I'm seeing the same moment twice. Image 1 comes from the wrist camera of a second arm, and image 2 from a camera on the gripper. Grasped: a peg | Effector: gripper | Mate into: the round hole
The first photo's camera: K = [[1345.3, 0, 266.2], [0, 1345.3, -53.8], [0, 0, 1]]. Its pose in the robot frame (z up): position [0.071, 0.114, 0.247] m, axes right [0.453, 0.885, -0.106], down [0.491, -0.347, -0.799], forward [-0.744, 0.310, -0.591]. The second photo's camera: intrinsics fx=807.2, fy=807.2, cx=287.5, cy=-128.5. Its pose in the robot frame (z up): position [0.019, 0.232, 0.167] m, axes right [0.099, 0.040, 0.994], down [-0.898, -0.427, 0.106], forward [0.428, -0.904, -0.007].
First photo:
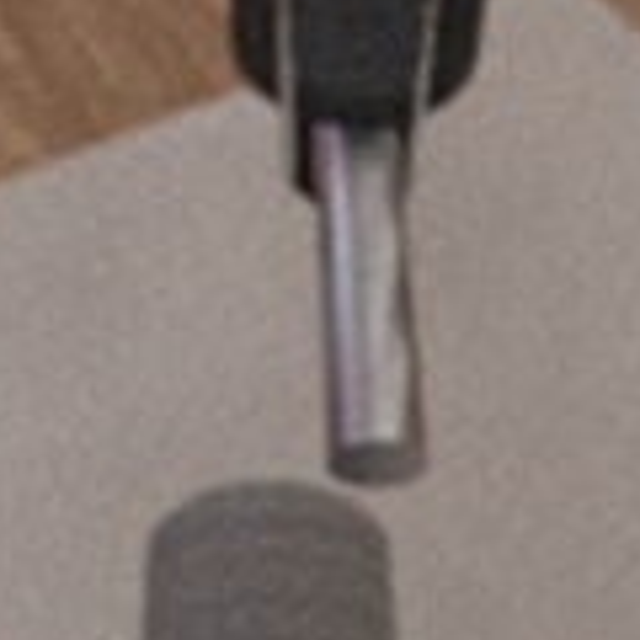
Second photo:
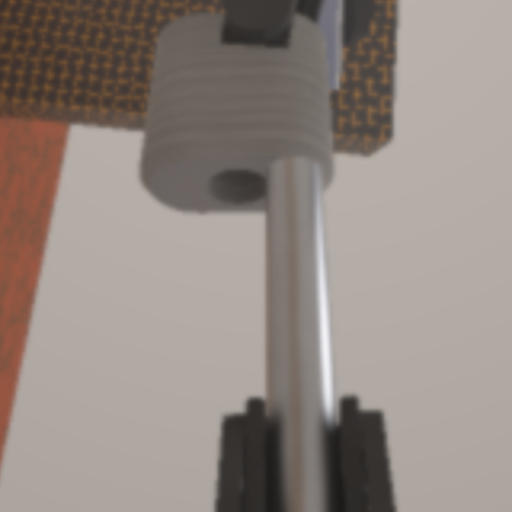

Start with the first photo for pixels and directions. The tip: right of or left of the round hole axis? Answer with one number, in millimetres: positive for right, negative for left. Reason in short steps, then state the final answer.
Tip at (377, 464), round hole at (266, 557)
Gap along the axis ≈ 2.7 mm
Pushed straight in, it lands at (380, 506)
Its miss has a component of 115.8 px right
Scale that way ≈ 15.95 px/mm
Offset = 115.8 / 15.95 = 7.3 mm
Answer: 7.3
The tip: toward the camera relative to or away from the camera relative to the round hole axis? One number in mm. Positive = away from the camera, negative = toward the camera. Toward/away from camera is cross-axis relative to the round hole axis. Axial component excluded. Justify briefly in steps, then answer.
The first photo: tip at (377, 464), round hole at (266, 557)
The second photo: tip at (293, 173), round hole at (238, 187)
Let g be the gap along the axis, d the offset away from the first photo's camera, and s the offset to the right in the first photo
s ≈ 7.3 mm
In the first photo it looks 5.2 mm out along the axis: 0.91 g - 0.41 d + 0.02 s = 5.2
In the second photo it looks 6.2 mm across the axis (right is positive): -1.0 d - 0.04 s = 6.2
Solving: g = 2.6 mm, d = -6.5 mm
Answer: -6.5
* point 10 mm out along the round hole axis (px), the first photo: (265, 414)
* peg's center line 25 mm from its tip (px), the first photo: (356, 152)
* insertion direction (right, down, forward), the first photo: [0.01, 0.66, -0.75]
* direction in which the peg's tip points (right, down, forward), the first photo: [0.00, 0.67, -0.74]
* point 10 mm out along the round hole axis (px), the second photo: (235, 269)
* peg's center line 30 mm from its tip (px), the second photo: (304, 494)
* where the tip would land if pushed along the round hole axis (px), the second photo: (293, 152)
